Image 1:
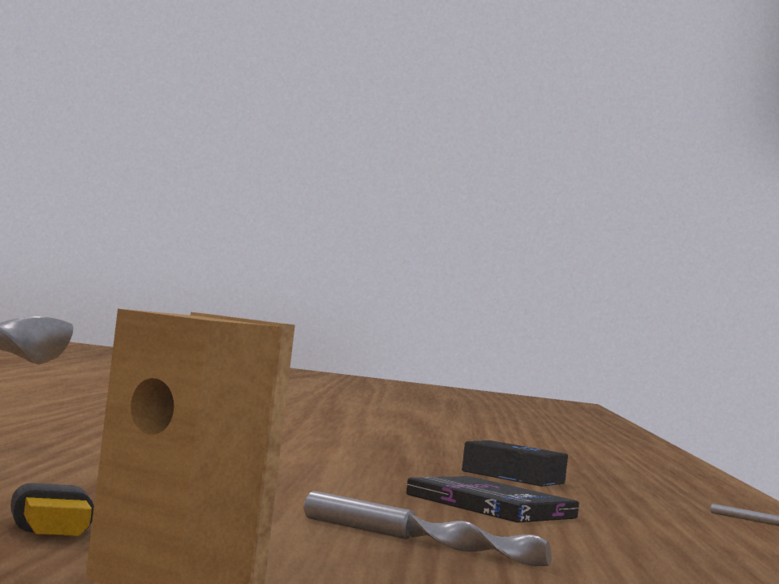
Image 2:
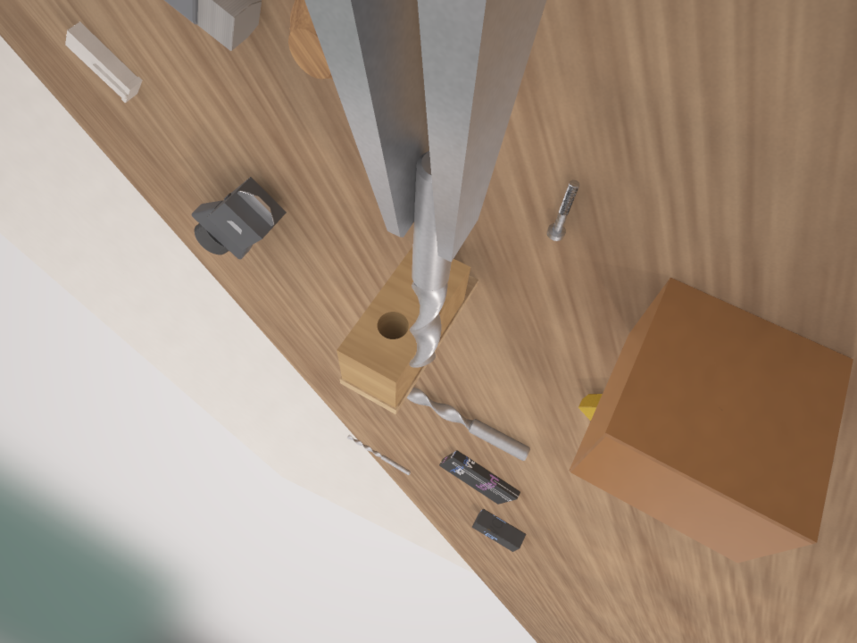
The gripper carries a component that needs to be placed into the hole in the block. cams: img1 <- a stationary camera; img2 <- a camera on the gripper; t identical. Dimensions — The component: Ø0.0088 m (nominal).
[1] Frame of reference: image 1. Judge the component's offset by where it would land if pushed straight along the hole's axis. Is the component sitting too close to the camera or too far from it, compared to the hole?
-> Too far
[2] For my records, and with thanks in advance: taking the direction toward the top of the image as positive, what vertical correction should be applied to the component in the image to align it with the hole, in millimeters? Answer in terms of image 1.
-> -11.6 mm
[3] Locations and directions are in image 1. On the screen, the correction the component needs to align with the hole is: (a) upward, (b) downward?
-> (b) downward
